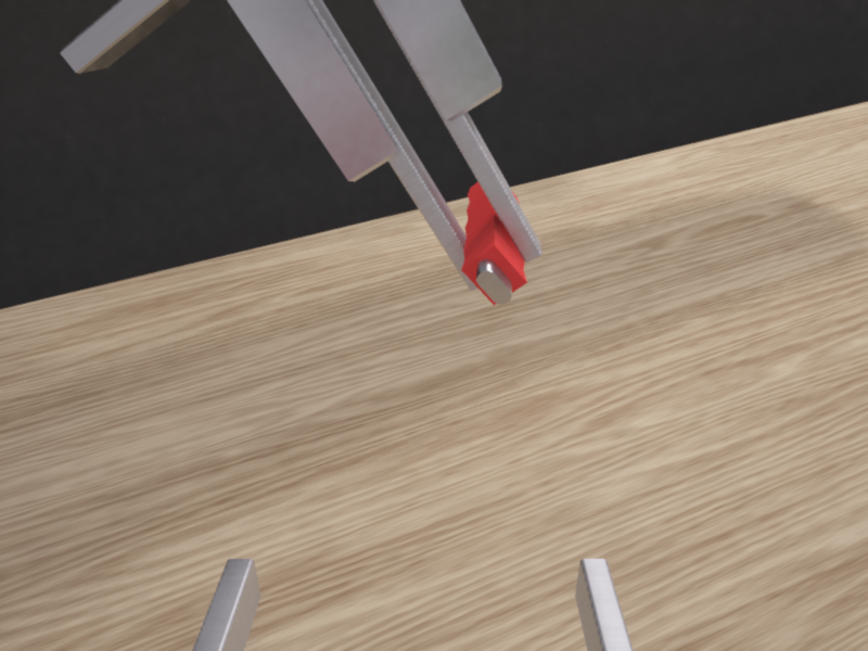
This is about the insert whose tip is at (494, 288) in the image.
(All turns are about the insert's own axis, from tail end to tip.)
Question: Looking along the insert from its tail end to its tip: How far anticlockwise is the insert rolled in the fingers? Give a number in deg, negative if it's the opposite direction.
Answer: -9

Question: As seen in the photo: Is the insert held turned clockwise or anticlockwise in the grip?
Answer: Anticlockwise

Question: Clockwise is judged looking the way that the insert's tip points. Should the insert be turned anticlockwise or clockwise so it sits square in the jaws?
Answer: Anticlockwise

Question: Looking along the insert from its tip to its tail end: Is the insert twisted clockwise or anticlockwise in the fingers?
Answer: Anticlockwise
